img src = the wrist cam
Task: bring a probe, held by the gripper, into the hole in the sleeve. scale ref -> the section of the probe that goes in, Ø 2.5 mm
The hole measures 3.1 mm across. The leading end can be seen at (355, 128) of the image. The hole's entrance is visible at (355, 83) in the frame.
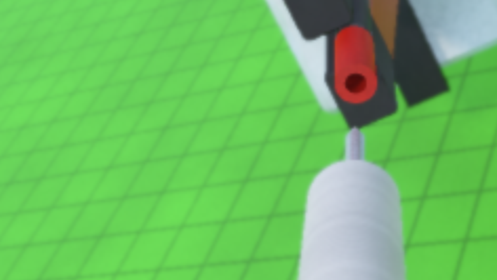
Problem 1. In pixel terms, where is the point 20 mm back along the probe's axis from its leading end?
(354, 191)
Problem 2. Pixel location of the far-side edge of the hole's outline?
(356, 93)
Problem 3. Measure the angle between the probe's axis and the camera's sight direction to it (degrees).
21
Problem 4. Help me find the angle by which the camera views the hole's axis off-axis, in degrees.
22
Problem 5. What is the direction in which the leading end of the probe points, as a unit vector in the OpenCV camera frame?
[0.00, -0.29, 0.96]
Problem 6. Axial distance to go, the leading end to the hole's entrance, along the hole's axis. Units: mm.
9.4 mm
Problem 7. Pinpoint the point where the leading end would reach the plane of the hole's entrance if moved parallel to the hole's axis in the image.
(354, 101)
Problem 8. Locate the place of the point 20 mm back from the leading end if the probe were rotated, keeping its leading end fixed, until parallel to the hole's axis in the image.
(358, 200)
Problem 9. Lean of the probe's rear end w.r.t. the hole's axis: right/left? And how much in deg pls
1 deg left
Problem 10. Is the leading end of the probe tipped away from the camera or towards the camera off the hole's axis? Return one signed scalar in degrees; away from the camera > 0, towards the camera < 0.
3
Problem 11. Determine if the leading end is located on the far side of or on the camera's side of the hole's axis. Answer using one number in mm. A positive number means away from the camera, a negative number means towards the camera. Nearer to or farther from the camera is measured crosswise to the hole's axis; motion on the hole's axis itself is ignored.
2.7
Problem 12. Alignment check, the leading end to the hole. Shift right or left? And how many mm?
0.3 mm right
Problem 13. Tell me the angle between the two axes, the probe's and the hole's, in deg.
4
